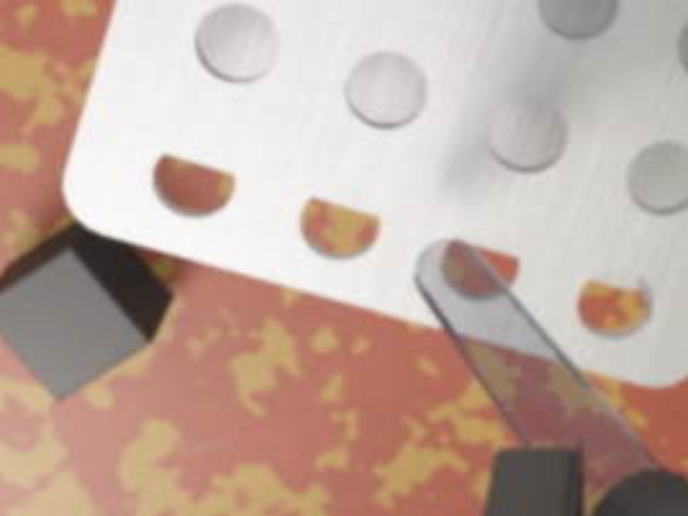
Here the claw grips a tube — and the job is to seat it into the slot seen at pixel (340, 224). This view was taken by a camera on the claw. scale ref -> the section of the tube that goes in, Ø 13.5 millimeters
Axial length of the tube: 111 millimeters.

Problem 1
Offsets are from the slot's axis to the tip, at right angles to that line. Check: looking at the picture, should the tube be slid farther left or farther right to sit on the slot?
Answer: Farther left

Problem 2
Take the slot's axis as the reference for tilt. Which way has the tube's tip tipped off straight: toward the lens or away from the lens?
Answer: Away from the lens, by 8°.

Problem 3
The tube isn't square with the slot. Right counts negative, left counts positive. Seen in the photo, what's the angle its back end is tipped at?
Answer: -14°
